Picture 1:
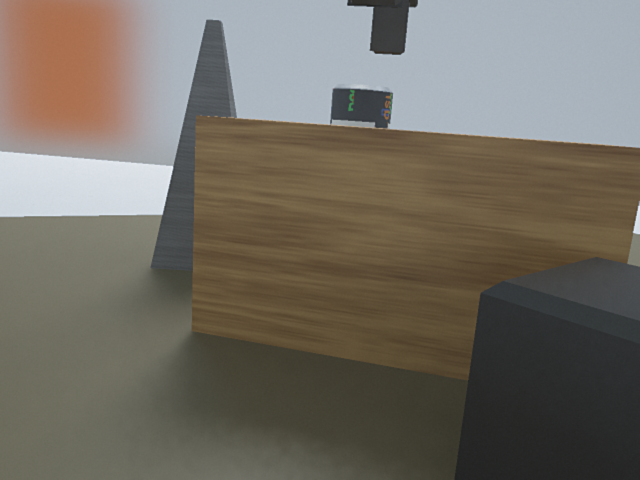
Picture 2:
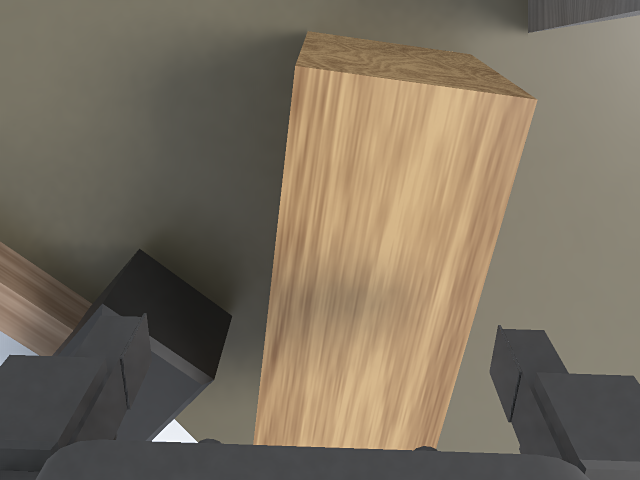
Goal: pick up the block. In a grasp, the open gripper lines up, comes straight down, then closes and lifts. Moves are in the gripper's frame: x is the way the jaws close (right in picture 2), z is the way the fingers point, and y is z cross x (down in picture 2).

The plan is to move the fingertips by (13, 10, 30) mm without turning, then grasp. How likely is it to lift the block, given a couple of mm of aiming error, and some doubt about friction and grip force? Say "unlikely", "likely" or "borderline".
borderline

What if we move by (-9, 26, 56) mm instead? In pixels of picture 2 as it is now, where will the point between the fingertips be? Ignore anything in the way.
(297, 308)

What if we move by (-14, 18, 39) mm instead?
(279, 317)

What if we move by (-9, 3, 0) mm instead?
(285, 352)

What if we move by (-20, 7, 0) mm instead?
(242, 363)

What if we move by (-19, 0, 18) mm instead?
(253, 302)

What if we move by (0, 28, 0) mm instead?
(318, 429)

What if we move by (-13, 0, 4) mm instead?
(271, 331)

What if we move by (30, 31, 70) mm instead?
(402, 304)
